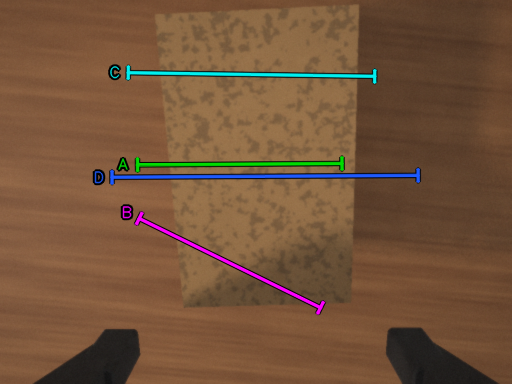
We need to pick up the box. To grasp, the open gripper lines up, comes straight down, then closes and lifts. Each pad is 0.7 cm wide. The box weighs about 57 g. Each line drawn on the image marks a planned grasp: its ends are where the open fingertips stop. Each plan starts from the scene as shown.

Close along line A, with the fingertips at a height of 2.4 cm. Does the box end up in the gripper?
Yes.

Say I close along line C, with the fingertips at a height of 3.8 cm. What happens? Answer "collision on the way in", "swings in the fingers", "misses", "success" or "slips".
success

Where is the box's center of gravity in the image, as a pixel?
(261, 160)
